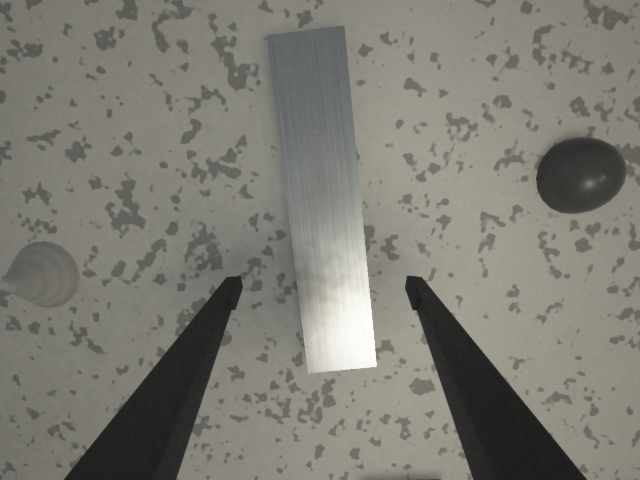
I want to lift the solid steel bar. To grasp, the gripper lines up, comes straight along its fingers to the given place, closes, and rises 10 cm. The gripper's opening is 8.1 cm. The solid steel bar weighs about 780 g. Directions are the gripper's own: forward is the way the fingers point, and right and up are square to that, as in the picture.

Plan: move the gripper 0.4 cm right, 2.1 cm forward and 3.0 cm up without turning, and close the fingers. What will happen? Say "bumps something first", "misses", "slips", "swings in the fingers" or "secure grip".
misses

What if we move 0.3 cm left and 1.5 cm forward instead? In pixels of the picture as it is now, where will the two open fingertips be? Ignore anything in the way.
[243, 262] and [393, 262]

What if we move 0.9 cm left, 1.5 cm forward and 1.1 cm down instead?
[234, 280] and [380, 280]

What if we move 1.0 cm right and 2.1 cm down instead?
[266, 312] and [419, 312]
